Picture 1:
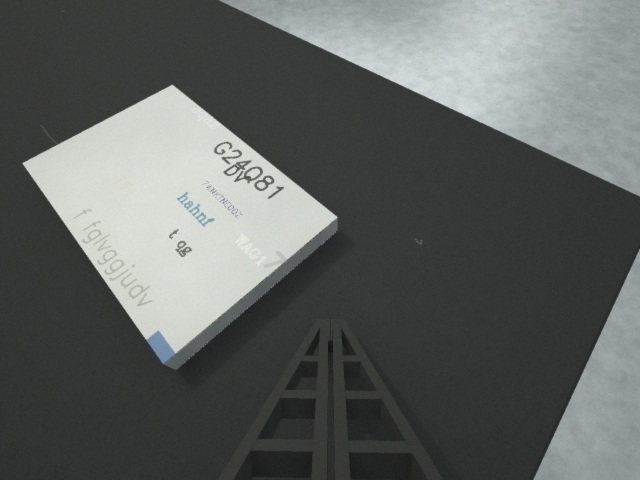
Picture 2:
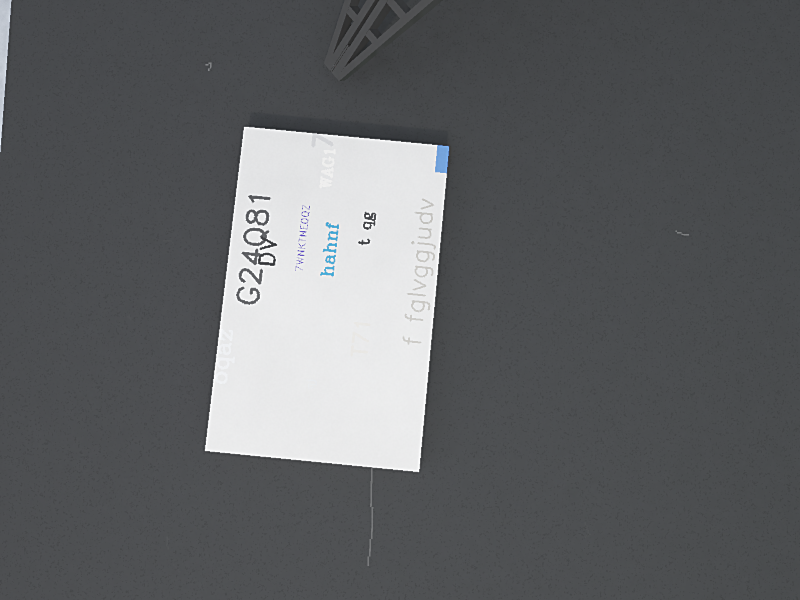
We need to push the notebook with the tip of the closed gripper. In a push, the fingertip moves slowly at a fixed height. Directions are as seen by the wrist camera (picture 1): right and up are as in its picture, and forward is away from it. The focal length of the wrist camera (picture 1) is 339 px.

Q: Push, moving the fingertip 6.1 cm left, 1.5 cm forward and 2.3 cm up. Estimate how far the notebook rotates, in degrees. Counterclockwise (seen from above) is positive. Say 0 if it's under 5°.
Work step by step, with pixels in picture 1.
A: The push goes from (330, 324) to (200, 268).
In picture 1, it goes mostly left.
The center of mass is at (173, 196).
The push's line passes below the center of mass.
Pushing left, below the center of mass, turns it clockwise.
Answer: -10
